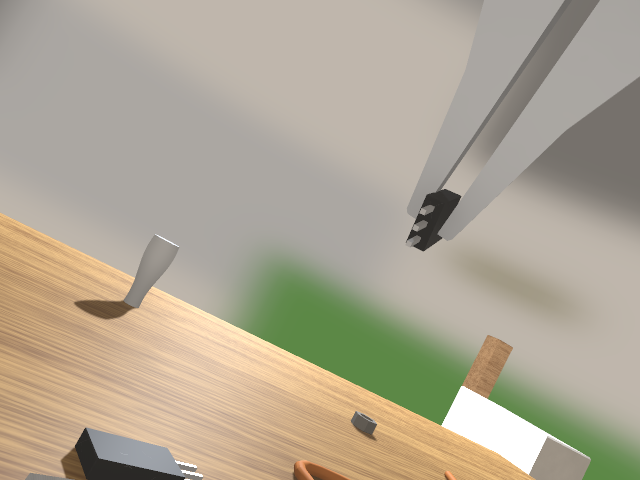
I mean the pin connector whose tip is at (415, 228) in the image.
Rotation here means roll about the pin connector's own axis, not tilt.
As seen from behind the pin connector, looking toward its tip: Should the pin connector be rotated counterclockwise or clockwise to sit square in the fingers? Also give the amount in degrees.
counterclockwise, 10 degrees
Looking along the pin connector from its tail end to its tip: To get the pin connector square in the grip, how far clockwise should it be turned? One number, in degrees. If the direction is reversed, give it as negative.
-10
